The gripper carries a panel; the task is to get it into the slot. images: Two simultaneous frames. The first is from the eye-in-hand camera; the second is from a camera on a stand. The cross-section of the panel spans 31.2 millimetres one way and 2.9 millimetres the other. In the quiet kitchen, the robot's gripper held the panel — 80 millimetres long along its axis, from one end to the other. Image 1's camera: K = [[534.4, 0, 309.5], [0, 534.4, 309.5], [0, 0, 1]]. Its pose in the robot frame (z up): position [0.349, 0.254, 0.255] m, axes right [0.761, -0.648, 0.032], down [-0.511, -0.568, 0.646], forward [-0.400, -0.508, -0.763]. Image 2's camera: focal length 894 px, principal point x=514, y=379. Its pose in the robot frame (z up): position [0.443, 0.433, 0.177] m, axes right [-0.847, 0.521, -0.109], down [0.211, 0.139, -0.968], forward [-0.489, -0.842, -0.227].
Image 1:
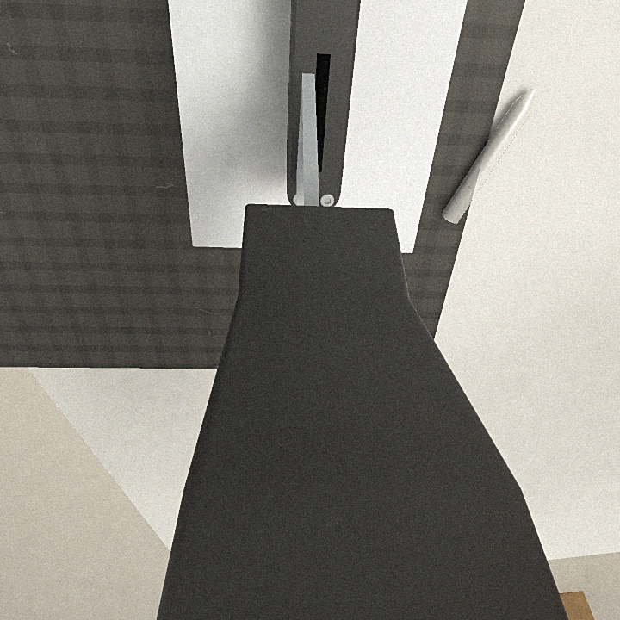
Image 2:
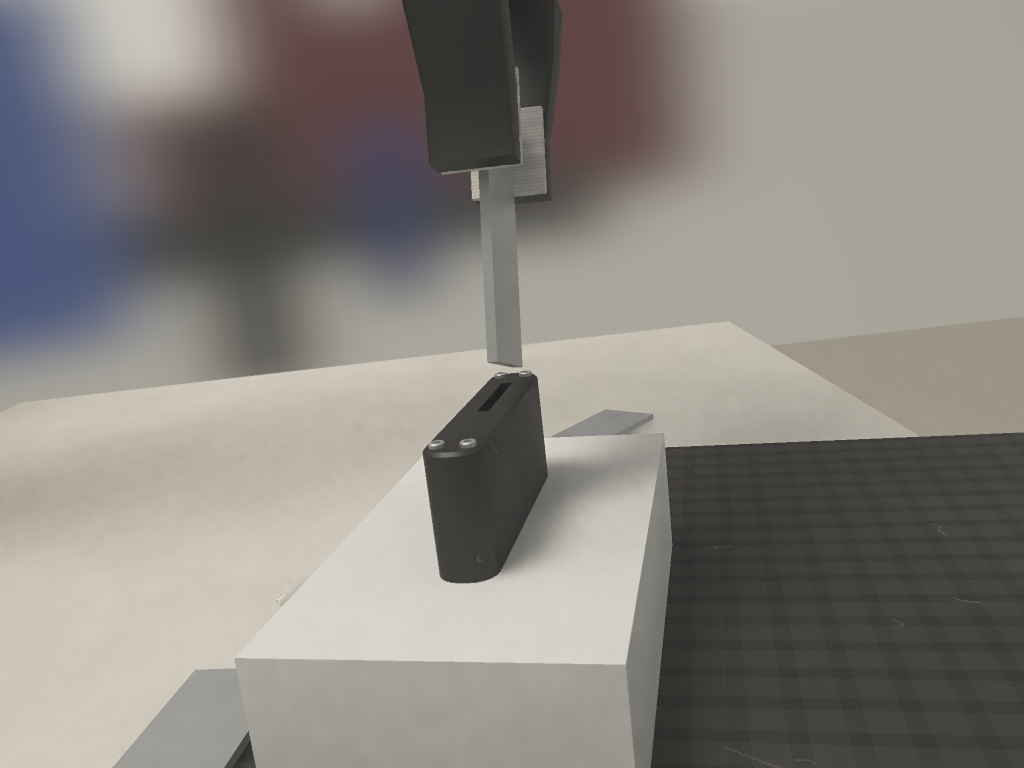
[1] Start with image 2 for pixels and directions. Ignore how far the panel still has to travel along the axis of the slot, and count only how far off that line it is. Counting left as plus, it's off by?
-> -4.1 mm
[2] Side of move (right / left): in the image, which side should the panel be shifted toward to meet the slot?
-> Left
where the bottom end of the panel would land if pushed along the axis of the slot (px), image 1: x=303, y=116
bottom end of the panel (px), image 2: x=505, y=365
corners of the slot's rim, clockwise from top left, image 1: x=317, y=53, x=330, y=54, x=321, y=172, x=309, y=171
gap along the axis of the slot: 9.2 mm
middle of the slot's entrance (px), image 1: x=319, y=117
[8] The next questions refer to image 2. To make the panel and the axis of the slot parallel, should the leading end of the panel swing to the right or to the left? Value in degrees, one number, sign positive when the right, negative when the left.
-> 4
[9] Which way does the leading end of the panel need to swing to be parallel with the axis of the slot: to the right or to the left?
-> right
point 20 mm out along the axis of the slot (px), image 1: x=323, y=148
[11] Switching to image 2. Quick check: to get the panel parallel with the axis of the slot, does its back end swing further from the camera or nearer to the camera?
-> nearer
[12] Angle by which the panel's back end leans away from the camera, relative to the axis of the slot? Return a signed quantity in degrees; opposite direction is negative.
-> 16
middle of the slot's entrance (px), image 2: x=495, y=396
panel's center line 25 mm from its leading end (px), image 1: x=305, y=200
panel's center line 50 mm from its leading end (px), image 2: x=497, y=195
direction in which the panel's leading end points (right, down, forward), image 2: [0.05, 1.00, -0.04]
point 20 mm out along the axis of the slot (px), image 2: x=487, y=329
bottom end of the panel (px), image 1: x=304, y=129
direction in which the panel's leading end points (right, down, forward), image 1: [-0.02, -0.83, 0.56]
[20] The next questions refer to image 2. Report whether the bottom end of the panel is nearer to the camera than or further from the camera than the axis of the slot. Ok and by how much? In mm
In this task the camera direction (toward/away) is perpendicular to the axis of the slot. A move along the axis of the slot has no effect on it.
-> nearer, 1.1 mm
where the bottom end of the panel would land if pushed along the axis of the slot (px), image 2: x=509, y=395
